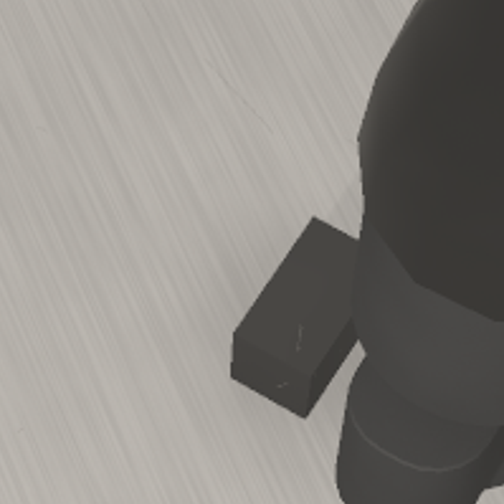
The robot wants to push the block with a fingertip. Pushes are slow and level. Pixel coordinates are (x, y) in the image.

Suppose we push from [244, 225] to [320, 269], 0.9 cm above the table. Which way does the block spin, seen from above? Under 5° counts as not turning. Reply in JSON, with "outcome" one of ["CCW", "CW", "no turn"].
{"outcome": "CW"}
